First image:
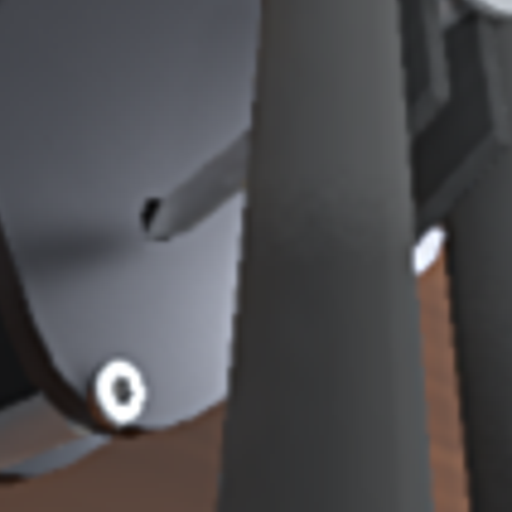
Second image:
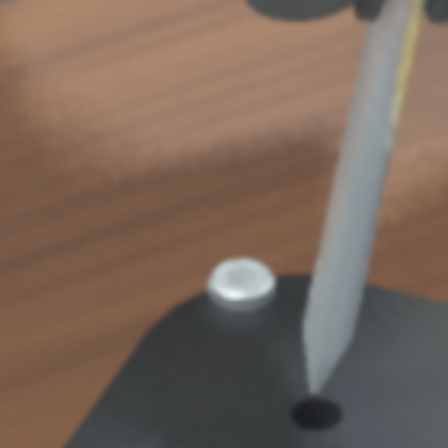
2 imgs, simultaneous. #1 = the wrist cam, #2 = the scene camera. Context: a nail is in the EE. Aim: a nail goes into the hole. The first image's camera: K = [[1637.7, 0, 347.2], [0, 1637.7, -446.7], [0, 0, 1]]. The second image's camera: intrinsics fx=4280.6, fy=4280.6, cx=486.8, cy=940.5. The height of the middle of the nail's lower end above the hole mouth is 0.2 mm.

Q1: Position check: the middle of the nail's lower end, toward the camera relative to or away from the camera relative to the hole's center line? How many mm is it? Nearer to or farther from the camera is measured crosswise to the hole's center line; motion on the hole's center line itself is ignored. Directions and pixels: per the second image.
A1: away, 3 mm

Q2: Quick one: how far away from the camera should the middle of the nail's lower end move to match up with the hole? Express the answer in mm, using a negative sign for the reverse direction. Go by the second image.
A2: -3

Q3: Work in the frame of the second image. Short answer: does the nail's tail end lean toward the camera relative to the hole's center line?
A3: no

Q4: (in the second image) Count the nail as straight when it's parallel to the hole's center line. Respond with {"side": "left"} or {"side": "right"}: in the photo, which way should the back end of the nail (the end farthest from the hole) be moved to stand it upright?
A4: {"side": "left"}
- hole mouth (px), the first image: (157, 219)
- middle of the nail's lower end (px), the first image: (146, 239)
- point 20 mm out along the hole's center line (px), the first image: (290, 156)
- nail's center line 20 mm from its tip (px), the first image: (254, 152)
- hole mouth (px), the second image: (316, 414)
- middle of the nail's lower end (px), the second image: (314, 391)
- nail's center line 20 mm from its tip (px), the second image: (356, 198)
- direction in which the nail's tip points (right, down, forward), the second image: [-0.20, 0.72, 0.67]
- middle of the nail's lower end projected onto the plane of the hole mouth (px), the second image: (314, 393)
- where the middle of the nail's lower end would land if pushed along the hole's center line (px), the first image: (145, 239)

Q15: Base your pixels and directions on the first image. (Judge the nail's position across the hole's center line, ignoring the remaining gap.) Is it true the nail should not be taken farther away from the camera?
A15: No

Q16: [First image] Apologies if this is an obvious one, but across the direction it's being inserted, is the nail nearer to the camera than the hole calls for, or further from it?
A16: nearer
